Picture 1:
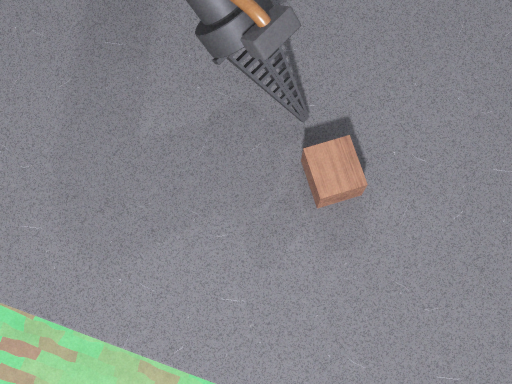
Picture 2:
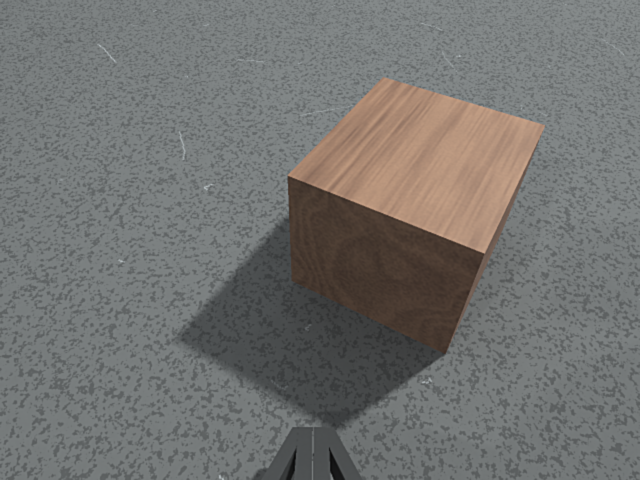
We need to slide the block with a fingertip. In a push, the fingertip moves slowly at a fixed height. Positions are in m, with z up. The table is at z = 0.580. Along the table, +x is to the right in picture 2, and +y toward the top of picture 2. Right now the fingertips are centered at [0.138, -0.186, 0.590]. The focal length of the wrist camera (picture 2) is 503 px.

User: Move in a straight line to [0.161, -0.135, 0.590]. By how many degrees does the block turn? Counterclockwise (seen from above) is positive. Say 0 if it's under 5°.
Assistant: 0

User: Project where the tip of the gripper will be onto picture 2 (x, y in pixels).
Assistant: [387, 270]

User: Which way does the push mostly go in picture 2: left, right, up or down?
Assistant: up
